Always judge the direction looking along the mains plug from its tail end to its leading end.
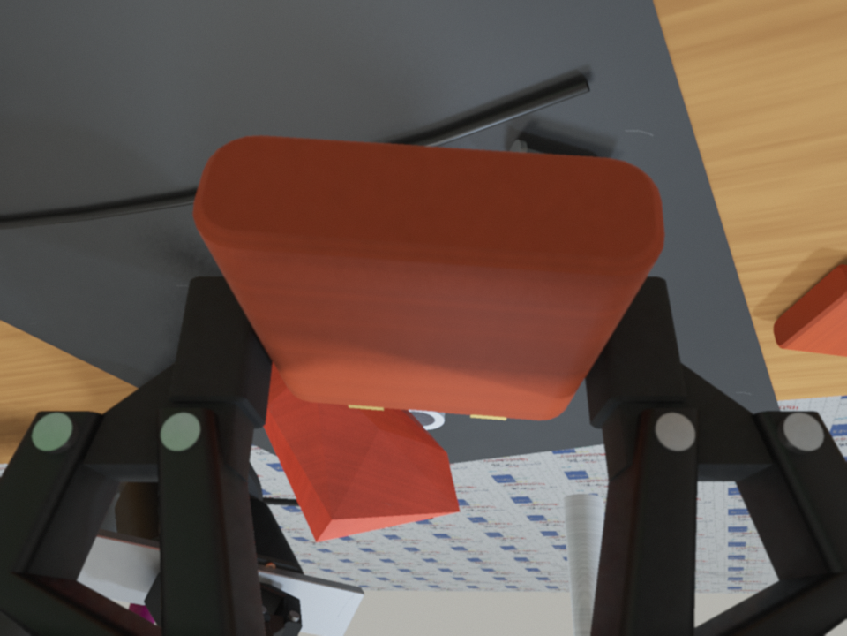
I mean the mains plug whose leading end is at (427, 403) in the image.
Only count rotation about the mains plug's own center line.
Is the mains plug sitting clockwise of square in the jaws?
Yes
